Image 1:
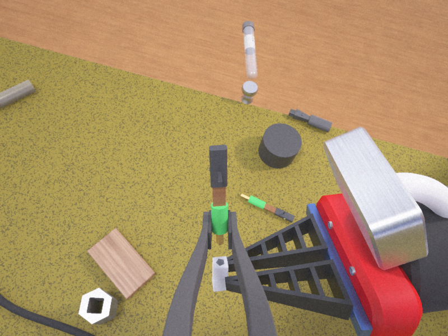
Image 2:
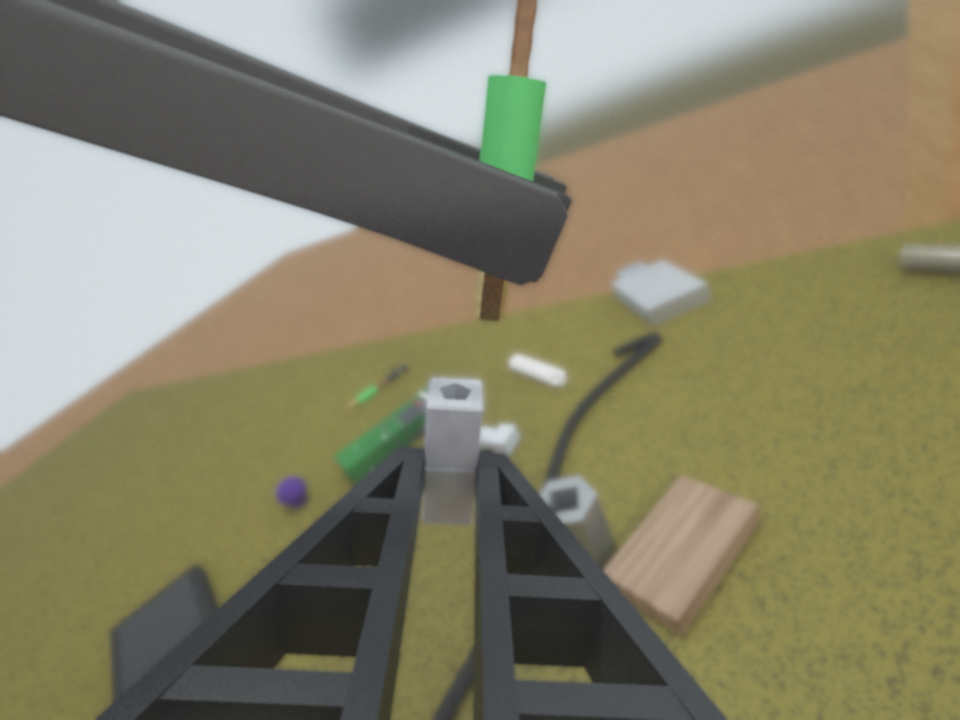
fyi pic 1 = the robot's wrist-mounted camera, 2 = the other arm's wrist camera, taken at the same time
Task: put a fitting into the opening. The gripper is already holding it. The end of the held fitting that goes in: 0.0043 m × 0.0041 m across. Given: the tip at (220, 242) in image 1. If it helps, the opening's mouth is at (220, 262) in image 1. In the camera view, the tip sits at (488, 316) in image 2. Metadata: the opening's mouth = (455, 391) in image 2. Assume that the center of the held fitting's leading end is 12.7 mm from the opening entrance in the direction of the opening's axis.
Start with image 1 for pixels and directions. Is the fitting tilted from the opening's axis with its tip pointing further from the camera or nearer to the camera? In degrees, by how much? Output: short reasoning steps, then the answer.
If it were straight, the fitting would be seen about 40° from end-on
It's seen about 41° from end-on
Its rear end leans 41 - 40 = 1° further from the camera, so its tip points nearer to the camera
Final answer: 1 degree nearer
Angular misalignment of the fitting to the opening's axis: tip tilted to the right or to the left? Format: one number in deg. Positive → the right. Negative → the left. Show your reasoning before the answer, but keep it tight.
Tip at (220, 242)
50 mm back along its center line: (218, 172)
If it were straight, that would be at (222, 174)
The difference has a component of 4.3 px to the left
At about 2.09 px/mm, that's 4.3 / 2.09 = 2.1 mm
Its rear end leans asin(2.1 / 50) = 2° that way, so its tip points to the right
Final answer: +2
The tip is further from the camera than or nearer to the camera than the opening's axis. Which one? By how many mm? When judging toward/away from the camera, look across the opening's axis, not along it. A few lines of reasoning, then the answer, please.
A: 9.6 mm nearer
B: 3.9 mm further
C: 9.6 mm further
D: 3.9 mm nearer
Image 1: tip at (220, 242), opening at (220, 262)
Image 2: tip at (488, 316), opening at (455, 391)
Let g be the gap along the axis, d the offset away from image 1's camera, and s the offset to the right in image 1
s ≈ -0.6 mm
In image 1 it looks 10.7 mm out along the axis: 0.6 g + 0.8 d = 10.7
In image 2 it looks 10.8 mm out along the axis: 0.85 g - 0.08 d - 0.53 s = 10.8
Solving: g = 12.7 mm, d = 3.9 mm
Final answer: B
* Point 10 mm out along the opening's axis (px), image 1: (220, 251)
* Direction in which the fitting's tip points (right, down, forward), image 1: [0.02, 0.80, 0.60]
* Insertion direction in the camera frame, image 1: [-0.03, 0.78, 0.62]
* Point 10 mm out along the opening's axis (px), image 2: (459, 332)
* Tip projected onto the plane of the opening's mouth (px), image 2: (481, 393)
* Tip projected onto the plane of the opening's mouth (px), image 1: (219, 256)
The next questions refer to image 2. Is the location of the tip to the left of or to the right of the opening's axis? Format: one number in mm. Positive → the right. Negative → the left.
+3.9
